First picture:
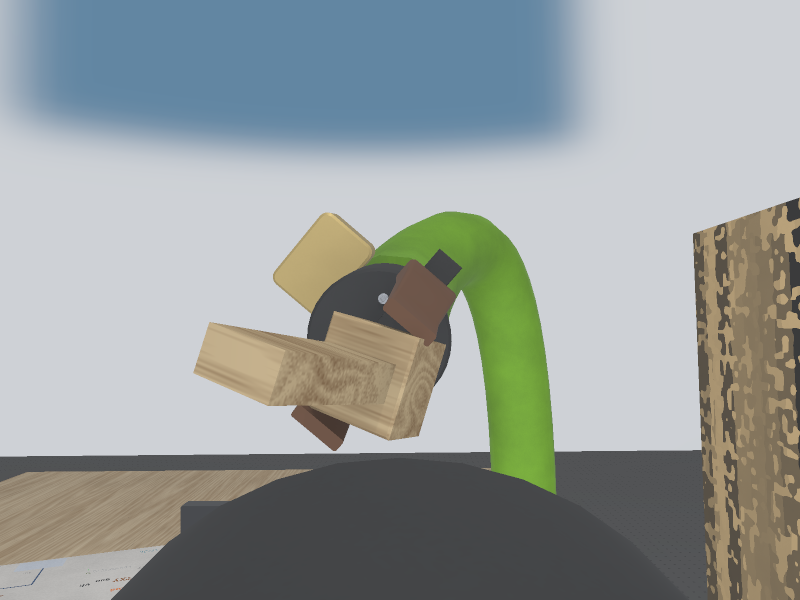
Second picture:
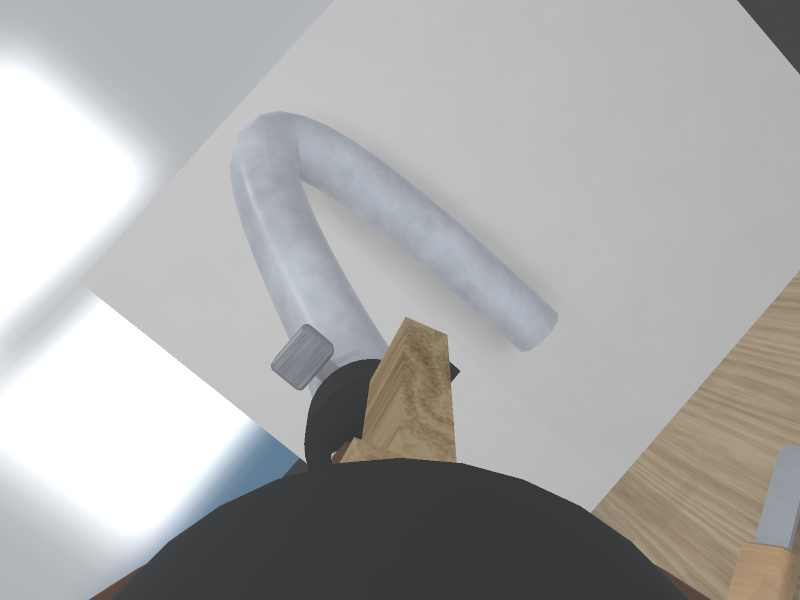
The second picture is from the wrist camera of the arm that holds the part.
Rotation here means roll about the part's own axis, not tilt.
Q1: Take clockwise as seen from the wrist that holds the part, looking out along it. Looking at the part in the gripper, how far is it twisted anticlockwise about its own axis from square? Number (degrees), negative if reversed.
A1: -25.4

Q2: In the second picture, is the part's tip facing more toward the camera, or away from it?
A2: away

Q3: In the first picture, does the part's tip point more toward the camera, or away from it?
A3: toward
